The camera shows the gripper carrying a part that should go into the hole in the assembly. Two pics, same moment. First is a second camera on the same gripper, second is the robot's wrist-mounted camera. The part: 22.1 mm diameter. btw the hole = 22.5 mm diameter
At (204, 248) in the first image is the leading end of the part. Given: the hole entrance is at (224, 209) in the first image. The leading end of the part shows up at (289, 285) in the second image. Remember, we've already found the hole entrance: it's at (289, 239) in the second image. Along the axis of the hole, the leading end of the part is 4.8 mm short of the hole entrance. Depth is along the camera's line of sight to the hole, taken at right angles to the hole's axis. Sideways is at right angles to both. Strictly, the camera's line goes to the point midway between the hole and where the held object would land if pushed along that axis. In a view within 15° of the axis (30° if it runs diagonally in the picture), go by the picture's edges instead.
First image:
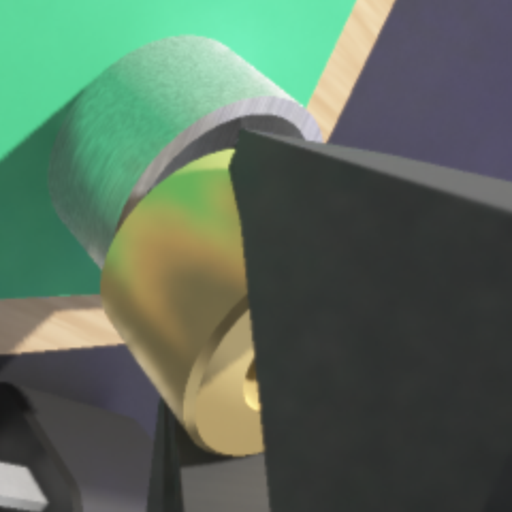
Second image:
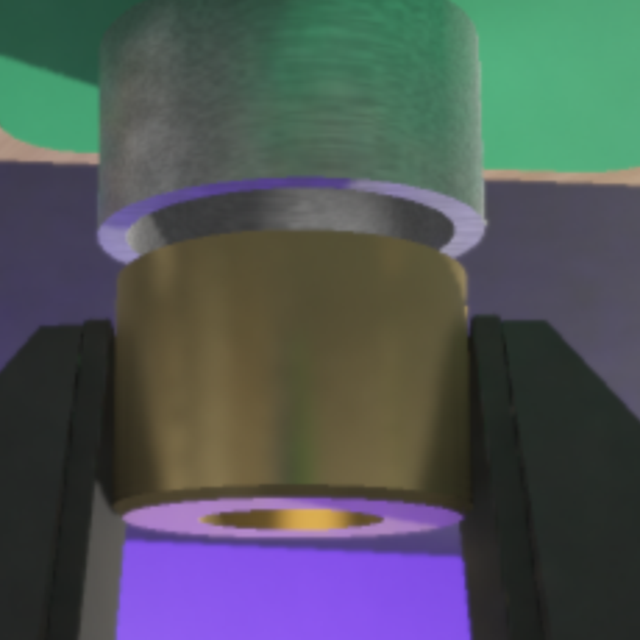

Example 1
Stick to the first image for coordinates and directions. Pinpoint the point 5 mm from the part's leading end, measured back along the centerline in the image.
(233, 281)
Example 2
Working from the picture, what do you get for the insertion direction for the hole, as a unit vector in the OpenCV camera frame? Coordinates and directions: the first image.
[-0.54, -0.42, 0.72]
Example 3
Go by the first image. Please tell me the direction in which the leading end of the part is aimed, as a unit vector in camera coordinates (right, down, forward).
[-0.51, -0.43, 0.74]
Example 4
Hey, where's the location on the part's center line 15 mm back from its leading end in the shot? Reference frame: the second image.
(291, 518)
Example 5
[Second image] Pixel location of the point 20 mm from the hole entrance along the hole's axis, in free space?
(293, 530)
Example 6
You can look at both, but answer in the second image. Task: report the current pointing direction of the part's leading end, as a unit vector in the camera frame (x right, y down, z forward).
[0.01, -0.98, 0.19]
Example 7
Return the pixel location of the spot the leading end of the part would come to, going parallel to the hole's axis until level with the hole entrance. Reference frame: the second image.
(288, 213)
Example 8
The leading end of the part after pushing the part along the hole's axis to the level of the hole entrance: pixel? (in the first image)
(176, 219)
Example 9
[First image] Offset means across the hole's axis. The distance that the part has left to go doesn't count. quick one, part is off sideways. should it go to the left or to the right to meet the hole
to the right
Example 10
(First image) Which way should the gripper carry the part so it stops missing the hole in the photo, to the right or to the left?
It should carry it to the right.
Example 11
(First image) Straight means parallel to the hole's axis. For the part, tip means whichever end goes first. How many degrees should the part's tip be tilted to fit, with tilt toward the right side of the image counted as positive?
-2°
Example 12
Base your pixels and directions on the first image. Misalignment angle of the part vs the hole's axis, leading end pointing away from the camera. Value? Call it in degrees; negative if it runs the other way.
1
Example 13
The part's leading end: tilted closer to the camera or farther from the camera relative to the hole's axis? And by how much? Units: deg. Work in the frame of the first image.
farther, 1 degree
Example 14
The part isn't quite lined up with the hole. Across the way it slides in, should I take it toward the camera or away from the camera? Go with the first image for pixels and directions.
away
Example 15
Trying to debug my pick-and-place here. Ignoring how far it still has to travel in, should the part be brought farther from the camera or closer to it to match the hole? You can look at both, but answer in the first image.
Farther
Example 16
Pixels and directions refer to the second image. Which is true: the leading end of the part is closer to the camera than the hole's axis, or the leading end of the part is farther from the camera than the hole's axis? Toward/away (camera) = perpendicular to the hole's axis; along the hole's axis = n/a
closer
